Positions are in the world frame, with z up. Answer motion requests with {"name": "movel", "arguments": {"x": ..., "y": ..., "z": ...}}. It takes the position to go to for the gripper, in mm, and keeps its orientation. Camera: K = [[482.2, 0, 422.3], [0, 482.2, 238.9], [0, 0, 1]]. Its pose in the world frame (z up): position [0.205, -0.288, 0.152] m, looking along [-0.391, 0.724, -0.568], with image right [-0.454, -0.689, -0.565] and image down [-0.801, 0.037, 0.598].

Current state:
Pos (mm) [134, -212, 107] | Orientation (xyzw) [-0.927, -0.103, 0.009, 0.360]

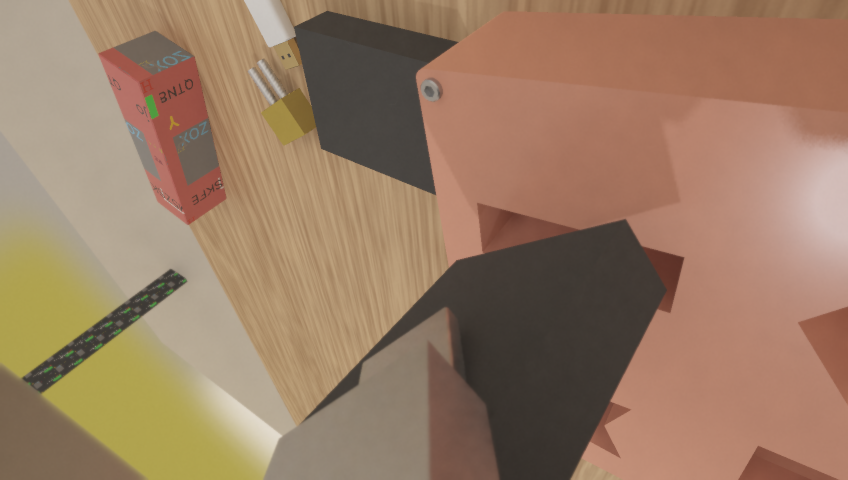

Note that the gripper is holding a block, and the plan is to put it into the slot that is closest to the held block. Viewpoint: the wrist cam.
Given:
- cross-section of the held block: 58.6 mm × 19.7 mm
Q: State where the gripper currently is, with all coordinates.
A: [134, -212, 107]

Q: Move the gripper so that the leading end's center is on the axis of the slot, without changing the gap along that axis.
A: {"name": "movel", "arguments": {"x": 127, "y": -209, "z": 107}}
